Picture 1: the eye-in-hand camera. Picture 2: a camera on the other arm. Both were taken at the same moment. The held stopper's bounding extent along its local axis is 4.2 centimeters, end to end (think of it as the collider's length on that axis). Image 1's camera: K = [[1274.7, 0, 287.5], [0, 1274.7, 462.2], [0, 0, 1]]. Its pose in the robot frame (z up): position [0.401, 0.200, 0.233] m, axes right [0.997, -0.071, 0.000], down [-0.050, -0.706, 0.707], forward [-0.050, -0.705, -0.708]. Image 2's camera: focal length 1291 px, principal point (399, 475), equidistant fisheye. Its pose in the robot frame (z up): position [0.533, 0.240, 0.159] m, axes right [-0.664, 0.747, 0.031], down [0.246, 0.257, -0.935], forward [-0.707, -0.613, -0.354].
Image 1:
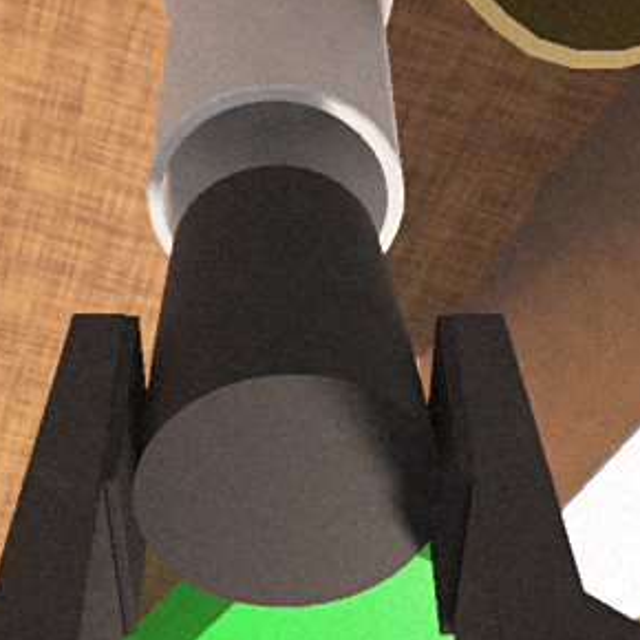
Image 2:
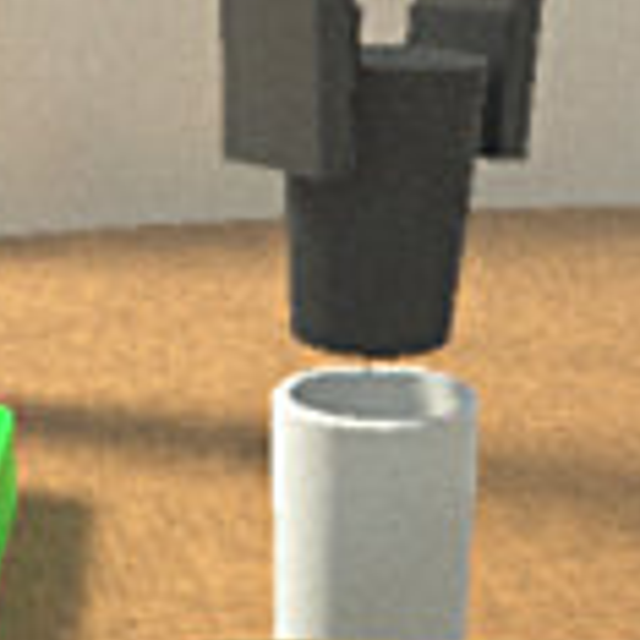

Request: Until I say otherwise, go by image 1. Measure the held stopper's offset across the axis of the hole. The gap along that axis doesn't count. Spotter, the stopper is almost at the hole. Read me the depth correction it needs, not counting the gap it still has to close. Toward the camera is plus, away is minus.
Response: +1.6 mm
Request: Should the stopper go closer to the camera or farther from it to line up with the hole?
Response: Closer
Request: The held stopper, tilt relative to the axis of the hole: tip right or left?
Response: left
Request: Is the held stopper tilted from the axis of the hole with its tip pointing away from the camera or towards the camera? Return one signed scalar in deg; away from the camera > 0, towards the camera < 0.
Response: 5
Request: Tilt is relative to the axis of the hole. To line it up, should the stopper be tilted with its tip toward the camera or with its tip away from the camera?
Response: Tilt it 5° with its tip toward the camera.
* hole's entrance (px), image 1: (274, 203)
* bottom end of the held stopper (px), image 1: (275, 260)
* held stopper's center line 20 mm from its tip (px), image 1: (281, 359)
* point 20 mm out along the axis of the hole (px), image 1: (273, 305)
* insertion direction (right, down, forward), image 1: [0.00, -0.71, 0.71]
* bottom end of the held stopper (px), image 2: (370, 331)
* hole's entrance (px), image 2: (377, 392)
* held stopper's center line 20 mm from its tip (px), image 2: (377, 204)
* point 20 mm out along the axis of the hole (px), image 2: (380, 264)
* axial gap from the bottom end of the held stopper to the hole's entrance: 9.4 mm
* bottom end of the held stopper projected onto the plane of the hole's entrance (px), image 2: (369, 390)
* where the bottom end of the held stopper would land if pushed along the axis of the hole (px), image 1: (276, 215)
